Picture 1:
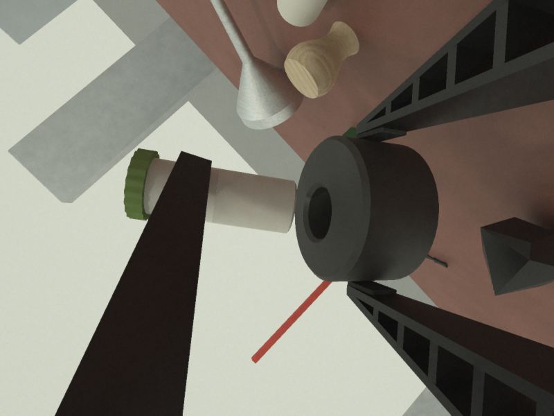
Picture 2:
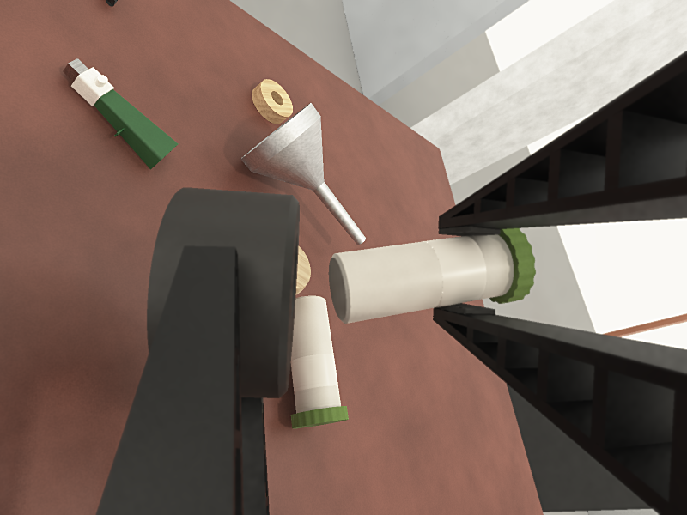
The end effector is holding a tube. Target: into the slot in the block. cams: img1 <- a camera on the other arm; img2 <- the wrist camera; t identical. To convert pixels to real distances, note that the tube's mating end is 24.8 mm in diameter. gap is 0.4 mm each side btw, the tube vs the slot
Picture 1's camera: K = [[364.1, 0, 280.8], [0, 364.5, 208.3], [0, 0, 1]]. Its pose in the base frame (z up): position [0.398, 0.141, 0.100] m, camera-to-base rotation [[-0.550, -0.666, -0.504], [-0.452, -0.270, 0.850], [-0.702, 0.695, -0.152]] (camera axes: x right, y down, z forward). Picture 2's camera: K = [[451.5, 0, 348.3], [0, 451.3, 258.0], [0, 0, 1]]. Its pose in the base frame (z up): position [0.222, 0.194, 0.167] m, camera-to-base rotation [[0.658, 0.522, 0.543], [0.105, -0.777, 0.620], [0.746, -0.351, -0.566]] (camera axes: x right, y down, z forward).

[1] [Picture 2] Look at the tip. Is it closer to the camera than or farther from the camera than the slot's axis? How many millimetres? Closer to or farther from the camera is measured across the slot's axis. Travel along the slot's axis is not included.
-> Farther, 1 mm

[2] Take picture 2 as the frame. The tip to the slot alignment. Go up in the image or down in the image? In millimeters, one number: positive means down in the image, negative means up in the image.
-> -4

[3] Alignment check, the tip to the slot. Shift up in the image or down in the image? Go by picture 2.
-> Up

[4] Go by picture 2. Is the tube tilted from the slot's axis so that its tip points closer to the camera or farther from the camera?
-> Closer

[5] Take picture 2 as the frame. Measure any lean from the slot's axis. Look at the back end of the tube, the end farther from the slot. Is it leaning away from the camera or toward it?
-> Away
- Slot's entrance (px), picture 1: [316, 212]
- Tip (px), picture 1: [291, 207]
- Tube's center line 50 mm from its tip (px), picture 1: [181, 190]
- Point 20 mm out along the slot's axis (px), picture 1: [278, 210]
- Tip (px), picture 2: [337, 288]
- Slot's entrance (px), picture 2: [294, 275]
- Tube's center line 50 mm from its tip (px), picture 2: [463, 268]
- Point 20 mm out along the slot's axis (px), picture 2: [352, 278]
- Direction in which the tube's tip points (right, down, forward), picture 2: [-0.95, 0.13, -0.27]
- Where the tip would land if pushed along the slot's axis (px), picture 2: [294, 286]
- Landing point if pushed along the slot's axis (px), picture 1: [319, 209]

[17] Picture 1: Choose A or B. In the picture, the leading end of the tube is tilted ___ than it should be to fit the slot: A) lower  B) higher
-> A

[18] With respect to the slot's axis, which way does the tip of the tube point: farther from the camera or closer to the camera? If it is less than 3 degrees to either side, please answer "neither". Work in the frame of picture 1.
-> Closer

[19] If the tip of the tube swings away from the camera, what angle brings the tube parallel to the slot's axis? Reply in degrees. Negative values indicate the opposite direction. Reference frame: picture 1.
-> 15
